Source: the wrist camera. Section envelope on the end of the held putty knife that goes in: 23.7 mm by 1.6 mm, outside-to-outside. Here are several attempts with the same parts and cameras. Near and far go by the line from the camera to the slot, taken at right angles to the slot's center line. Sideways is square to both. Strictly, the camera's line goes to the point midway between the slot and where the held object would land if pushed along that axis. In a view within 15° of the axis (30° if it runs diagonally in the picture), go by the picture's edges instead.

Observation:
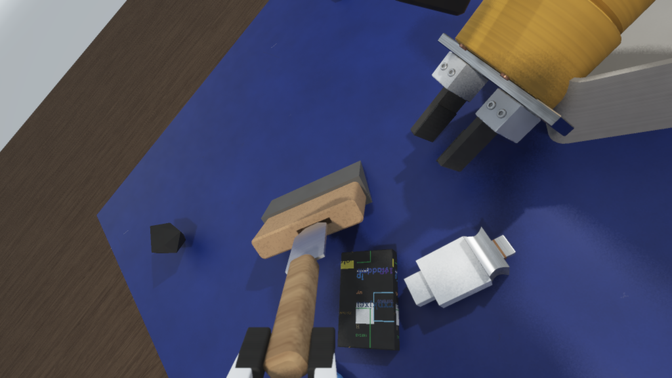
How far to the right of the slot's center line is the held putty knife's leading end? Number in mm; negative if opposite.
-2
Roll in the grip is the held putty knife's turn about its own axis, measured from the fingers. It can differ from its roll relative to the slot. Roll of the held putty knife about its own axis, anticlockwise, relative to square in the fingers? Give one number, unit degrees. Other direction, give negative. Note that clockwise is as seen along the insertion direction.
28
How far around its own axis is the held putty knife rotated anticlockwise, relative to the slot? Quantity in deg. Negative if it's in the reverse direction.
1
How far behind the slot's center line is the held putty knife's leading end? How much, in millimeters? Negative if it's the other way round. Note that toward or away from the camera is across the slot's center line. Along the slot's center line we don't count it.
-1
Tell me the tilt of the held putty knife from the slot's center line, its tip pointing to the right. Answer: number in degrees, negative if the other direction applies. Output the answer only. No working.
-6
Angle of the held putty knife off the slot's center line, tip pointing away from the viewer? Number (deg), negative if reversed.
6
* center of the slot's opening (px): [313, 226]

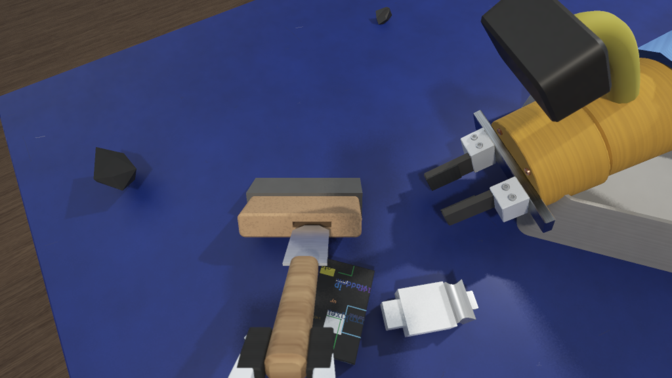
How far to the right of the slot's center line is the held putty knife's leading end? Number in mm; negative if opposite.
0
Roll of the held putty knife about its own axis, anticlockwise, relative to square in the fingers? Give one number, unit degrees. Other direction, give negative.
0
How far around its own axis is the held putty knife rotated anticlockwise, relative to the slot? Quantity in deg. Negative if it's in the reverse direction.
0
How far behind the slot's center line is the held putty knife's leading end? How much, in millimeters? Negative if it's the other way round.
0
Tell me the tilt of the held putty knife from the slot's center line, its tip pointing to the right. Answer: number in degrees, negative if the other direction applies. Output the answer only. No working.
0
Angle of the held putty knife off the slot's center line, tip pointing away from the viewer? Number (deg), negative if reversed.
0
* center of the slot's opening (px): [312, 224]

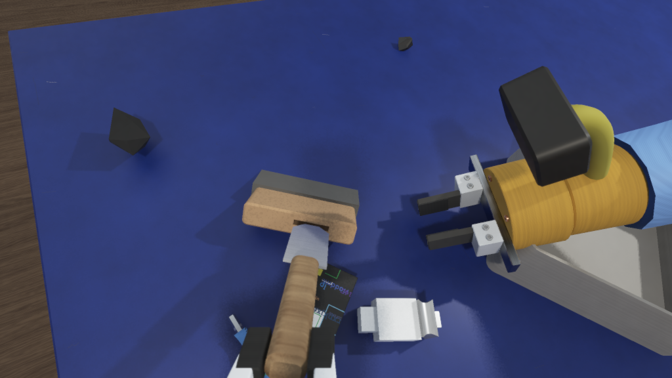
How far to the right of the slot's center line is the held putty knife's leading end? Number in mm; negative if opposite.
1
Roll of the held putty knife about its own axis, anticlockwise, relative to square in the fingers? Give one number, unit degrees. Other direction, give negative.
-12
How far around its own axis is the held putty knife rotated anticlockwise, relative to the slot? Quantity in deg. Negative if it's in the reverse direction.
0
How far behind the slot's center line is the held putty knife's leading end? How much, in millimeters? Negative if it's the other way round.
-9
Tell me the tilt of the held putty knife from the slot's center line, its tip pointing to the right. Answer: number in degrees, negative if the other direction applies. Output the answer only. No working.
0
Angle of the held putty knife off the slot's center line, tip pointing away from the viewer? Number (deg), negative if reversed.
0
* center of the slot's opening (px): [311, 225]

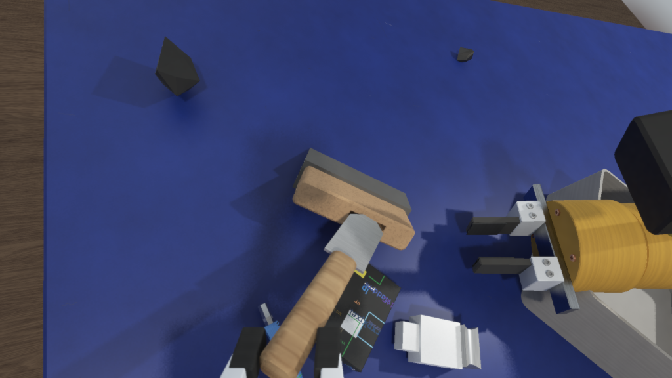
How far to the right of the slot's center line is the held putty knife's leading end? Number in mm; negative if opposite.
2
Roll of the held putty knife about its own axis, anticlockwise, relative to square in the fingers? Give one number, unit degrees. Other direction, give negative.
-23
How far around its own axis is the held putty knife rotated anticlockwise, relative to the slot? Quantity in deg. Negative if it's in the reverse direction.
2
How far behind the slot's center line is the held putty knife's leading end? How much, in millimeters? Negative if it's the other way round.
-3
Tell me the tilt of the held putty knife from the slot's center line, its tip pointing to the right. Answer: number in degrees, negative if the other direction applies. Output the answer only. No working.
23
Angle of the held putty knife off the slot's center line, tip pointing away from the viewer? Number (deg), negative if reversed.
-1
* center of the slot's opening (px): [367, 221]
